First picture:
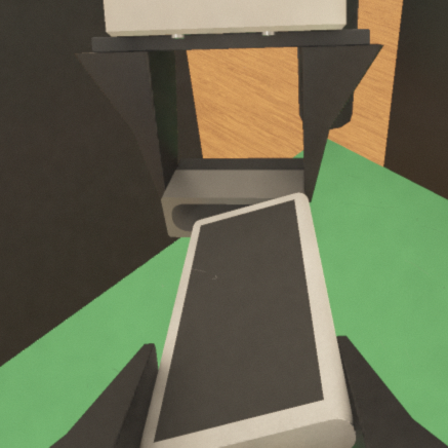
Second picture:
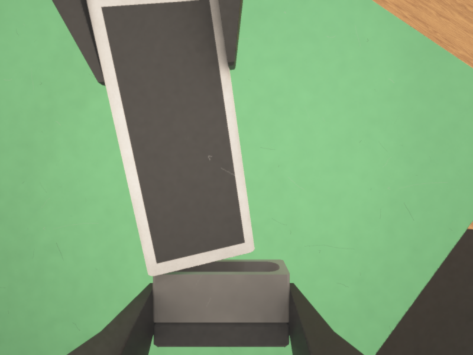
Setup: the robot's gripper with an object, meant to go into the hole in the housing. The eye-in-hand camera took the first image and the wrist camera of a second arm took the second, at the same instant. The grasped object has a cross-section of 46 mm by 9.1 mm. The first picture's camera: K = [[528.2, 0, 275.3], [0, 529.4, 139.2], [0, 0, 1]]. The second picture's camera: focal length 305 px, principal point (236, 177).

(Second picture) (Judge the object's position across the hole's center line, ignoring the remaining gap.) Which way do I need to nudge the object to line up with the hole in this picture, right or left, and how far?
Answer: Right, 8.5 mm
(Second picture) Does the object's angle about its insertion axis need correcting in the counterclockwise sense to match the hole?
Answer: No.
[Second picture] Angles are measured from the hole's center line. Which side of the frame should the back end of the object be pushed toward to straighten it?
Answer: Right
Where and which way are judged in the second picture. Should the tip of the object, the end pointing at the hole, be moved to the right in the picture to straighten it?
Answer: No
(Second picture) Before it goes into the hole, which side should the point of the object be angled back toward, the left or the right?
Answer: It should be angled back toward the left.
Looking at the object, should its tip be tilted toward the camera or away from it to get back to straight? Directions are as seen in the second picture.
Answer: toward
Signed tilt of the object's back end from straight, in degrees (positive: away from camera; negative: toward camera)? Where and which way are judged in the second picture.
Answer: -10°
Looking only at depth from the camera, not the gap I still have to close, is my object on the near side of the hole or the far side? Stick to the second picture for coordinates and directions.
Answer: It's on the near side.
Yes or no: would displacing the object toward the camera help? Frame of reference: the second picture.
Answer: No
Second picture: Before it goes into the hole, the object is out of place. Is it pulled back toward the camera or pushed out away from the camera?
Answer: Pulled back
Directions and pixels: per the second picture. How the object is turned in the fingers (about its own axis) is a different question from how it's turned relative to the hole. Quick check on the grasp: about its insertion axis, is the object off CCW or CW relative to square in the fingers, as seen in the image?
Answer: CCW
